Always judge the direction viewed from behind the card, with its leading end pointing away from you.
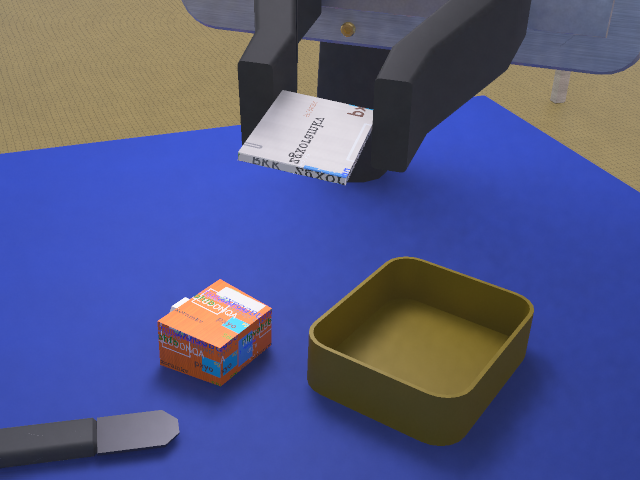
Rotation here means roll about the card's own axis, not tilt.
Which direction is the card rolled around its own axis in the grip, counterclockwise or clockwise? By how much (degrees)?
5.1° counterclockwise
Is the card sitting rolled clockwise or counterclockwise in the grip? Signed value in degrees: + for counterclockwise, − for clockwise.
+5.1
